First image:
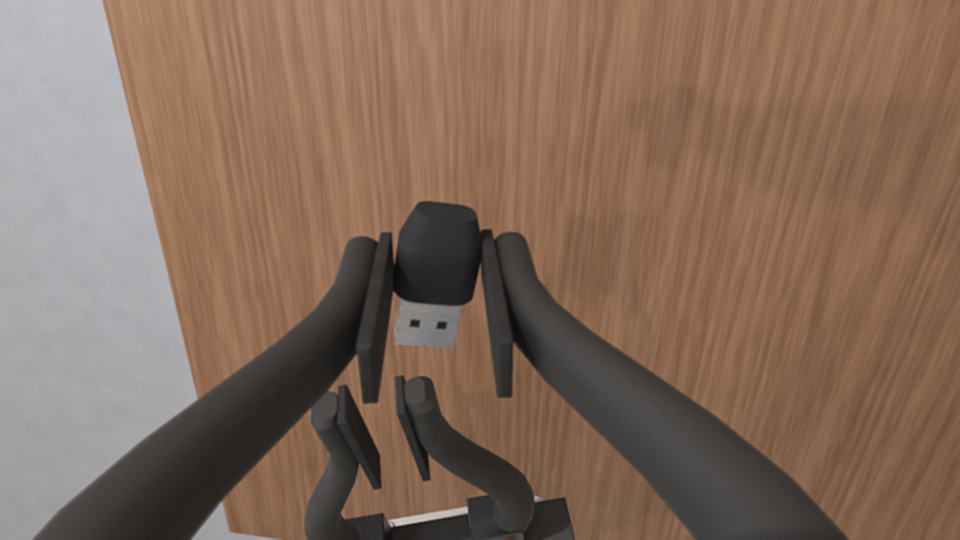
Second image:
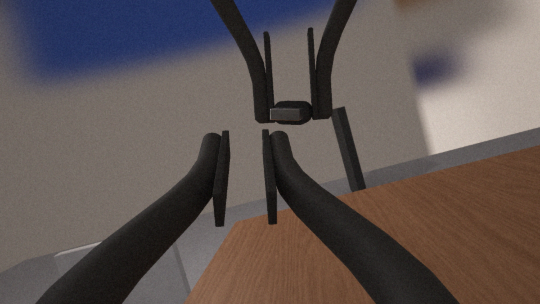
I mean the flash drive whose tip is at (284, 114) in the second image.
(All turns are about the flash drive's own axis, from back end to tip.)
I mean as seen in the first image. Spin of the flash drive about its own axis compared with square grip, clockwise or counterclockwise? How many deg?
counterclockwise, 5°

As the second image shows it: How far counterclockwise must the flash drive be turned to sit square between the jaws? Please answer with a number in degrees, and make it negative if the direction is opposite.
+5
